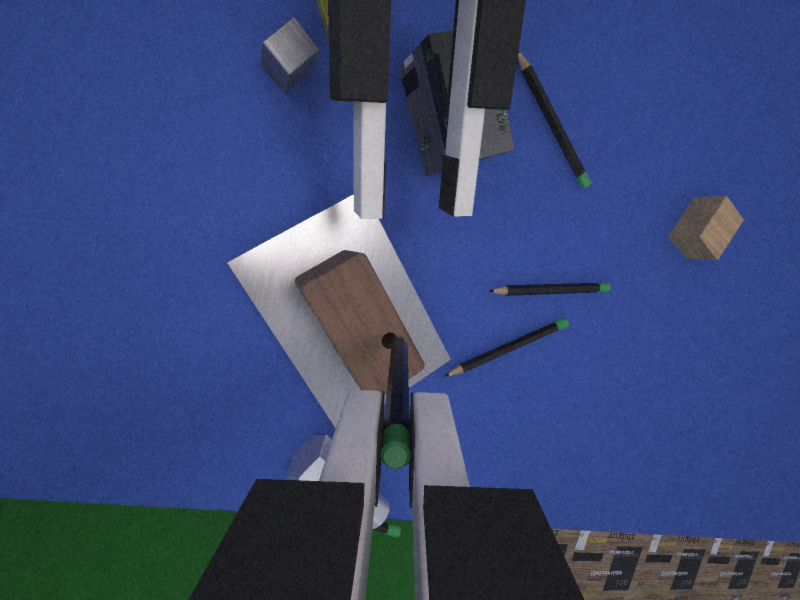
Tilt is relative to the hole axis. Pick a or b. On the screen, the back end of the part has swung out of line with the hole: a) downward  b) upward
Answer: a
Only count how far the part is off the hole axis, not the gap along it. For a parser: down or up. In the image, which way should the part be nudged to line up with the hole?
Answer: down
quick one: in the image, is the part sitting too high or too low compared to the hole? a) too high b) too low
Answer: a
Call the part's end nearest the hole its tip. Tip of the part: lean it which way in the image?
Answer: Left
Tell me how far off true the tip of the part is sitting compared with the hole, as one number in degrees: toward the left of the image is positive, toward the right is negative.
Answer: -20°
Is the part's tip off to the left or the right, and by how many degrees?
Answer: The right, 20°
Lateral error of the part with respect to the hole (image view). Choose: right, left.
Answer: Right
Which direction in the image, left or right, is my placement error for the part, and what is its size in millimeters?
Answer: Right, 1 mm
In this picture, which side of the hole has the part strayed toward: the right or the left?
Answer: It has strayed toward the right.
